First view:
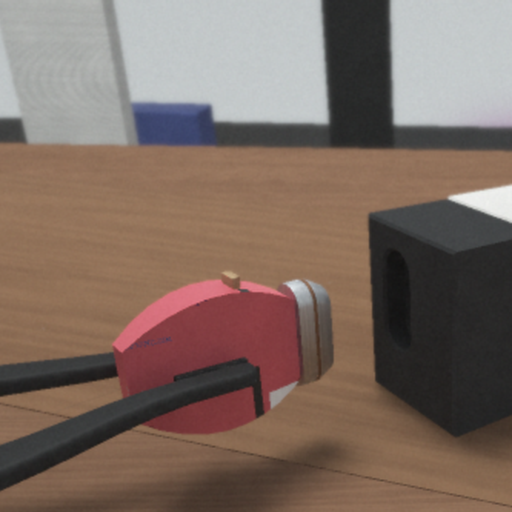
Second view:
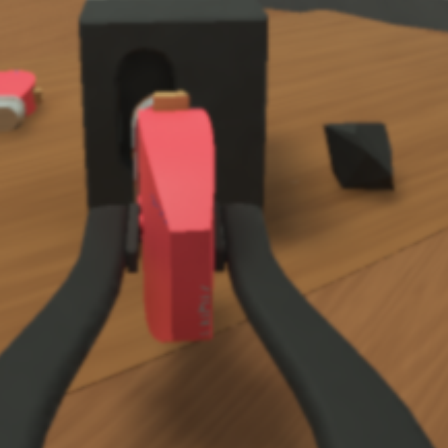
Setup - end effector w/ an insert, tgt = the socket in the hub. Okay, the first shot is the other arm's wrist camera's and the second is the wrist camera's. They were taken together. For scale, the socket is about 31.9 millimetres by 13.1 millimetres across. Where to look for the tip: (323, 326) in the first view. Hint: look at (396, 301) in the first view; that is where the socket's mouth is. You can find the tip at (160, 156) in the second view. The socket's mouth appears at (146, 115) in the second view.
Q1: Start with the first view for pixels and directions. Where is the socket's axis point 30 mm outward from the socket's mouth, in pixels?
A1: (307, 325)
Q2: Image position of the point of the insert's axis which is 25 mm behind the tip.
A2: (241, 350)
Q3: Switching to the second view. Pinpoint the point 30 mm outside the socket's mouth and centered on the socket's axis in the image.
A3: (146, 161)
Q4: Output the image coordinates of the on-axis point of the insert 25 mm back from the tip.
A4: (171, 204)
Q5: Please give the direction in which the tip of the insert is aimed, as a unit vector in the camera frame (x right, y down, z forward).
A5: [-0.08, -0.31, 0.95]
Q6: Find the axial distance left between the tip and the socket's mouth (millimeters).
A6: 26.8
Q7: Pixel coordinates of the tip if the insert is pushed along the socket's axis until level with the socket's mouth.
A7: (158, 116)
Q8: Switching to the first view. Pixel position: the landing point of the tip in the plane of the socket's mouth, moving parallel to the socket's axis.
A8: (401, 305)
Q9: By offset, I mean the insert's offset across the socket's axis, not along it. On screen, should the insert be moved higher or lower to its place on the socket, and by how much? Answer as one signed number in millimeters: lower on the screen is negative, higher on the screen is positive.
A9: +1.5 mm
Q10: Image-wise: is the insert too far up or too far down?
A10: Too far down
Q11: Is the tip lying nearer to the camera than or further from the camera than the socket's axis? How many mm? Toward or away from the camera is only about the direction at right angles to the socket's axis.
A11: 2.5 mm nearer
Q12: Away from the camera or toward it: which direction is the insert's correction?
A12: Away from the camera.
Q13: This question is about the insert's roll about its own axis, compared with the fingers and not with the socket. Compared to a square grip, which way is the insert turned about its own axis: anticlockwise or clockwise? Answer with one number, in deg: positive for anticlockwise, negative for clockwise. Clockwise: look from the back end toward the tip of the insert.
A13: 0.0
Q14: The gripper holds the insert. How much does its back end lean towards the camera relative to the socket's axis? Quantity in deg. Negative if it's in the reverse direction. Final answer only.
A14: 3.6
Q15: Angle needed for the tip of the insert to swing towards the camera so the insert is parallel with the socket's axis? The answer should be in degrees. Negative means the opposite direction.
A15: 3.6
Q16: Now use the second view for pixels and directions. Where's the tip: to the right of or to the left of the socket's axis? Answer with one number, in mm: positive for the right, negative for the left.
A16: 2.9
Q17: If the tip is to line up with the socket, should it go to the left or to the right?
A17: Left
